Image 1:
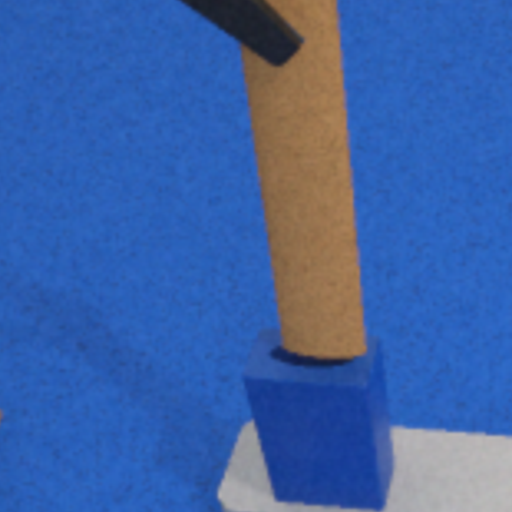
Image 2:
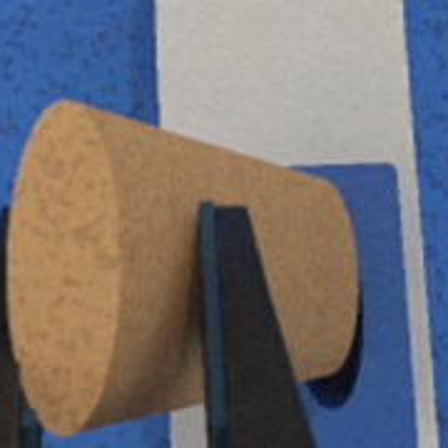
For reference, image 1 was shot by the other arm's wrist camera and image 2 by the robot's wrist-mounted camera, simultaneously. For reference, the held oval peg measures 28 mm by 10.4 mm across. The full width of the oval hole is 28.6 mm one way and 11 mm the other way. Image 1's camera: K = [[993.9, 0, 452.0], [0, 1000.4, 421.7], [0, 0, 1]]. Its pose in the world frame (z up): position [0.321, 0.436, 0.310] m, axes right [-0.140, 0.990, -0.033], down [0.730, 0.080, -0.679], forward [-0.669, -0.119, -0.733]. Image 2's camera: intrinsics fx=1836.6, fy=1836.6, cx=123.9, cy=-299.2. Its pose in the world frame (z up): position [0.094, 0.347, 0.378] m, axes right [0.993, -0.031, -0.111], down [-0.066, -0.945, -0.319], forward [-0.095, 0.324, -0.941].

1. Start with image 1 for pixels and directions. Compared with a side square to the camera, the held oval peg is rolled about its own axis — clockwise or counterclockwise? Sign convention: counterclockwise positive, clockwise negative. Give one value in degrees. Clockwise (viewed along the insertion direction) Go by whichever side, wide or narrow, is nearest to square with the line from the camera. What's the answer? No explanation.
-19

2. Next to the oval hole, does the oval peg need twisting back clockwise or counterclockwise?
counterclockwise

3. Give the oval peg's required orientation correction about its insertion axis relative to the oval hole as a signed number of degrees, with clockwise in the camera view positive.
-2°
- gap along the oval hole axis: 3.5 mm
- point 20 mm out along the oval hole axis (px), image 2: (325, 307)
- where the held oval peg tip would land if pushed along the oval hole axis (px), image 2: (323, 275)

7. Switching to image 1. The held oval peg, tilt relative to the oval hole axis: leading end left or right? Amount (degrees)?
3° left

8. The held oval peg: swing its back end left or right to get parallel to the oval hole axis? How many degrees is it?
3° left
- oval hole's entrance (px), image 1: (311, 355)
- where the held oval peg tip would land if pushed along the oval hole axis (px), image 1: (325, 356)
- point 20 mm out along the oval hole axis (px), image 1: (303, 308)
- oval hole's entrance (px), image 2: (326, 308)

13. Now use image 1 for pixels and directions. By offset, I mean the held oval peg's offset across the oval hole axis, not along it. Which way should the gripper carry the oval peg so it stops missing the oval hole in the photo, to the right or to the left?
It should carry it to the left.
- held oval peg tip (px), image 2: (323, 275)
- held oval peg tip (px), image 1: (324, 348)

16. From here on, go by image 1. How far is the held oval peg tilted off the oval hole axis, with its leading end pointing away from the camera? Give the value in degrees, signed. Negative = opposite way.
-9

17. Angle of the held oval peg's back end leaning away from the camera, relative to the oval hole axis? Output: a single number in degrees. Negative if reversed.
9

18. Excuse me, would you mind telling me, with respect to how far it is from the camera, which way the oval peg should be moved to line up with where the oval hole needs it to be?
Farther from the camera

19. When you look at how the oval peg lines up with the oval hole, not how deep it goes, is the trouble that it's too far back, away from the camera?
No
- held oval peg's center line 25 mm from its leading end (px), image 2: (290, 273)

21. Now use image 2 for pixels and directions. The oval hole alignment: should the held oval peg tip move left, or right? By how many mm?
0.3 mm right
